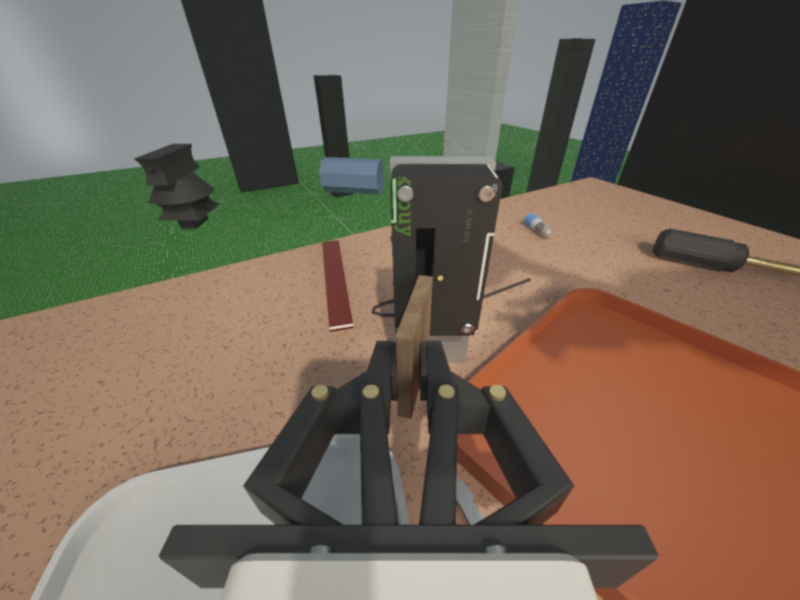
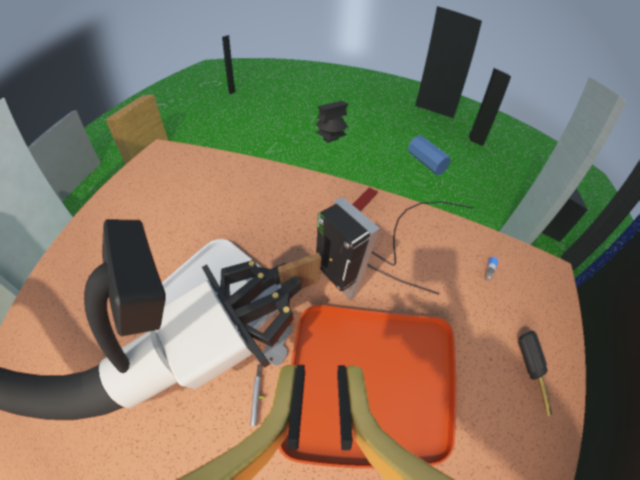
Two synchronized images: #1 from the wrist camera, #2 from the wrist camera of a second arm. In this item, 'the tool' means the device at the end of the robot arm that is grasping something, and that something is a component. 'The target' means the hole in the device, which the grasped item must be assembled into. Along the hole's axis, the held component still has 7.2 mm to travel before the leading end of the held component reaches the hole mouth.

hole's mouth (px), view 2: (325, 254)
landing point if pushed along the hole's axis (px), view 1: (423, 307)
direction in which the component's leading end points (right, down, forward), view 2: [0.90, -0.32, 0.29]

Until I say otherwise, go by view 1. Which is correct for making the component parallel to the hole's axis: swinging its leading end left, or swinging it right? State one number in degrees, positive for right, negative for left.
-13

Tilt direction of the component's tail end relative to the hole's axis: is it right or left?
left
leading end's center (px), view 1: (424, 317)
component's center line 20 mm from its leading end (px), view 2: (297, 276)
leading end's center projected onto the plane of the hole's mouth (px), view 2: (325, 264)
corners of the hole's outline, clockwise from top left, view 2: (324, 235), (330, 240), (326, 270), (322, 265)
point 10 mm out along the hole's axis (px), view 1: (425, 291)
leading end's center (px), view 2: (318, 268)
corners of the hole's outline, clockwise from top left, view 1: (416, 229), (435, 229), (430, 318), (414, 318)
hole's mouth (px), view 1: (424, 277)
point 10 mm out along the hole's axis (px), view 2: (316, 260)
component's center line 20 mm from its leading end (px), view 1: (414, 350)

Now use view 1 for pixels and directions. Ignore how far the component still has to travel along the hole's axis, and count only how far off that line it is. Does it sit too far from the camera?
Yes.

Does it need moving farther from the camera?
No.
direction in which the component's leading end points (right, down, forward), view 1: [0.23, -0.58, 0.78]

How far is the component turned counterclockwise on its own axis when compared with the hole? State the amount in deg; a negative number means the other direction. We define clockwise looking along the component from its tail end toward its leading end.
0
